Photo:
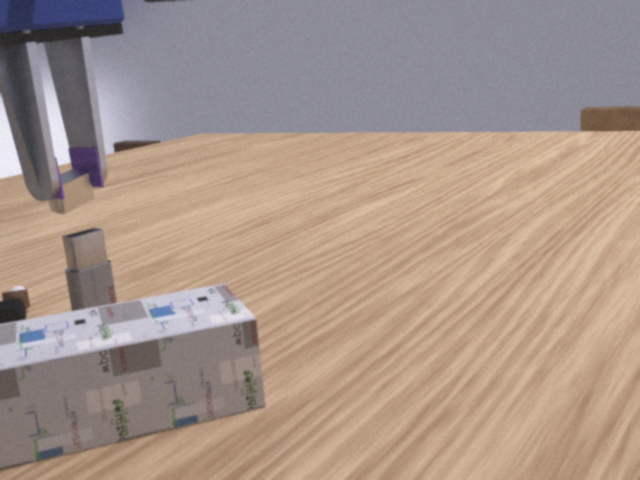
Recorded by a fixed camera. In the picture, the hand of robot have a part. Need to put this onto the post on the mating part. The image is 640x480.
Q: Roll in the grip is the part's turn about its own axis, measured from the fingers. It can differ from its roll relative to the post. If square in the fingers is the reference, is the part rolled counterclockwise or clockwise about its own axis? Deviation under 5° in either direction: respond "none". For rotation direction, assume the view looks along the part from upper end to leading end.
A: none
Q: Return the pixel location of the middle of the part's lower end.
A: (72, 204)
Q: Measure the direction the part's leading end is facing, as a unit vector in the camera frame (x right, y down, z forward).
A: [0.04, 0.87, 0.49]
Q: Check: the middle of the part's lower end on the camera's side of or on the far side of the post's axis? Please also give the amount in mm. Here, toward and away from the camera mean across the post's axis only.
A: Hard to tell from this view: probably between 5.0 mm to the camera's side and 6.0 mm to the far side. I'd look again from closer, or from another side.
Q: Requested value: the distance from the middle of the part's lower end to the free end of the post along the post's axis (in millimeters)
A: 16.1 mm
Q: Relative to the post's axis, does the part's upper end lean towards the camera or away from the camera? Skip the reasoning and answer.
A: Towards
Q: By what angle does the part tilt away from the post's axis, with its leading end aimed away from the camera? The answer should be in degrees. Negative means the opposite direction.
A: 14
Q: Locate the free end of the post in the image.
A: (82, 232)
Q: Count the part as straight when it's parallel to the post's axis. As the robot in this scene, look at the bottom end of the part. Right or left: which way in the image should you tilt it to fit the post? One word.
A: left
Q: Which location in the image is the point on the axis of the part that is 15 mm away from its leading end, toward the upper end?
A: (67, 179)
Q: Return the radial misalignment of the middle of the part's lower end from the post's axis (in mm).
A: 5.1 mm
